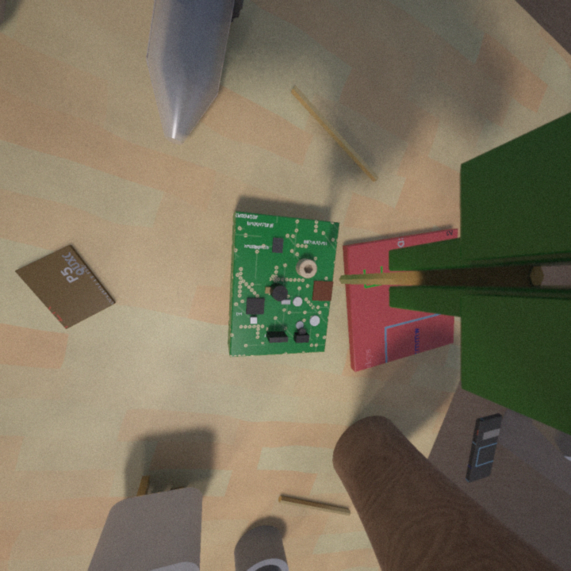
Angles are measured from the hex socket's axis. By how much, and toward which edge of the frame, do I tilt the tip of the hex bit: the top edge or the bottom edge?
10° toward the top edge
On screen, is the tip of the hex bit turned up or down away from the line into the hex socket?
down
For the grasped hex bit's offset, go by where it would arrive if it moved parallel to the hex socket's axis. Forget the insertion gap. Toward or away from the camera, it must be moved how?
Toward the camera
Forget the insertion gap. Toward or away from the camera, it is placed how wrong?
Too far away from the camera
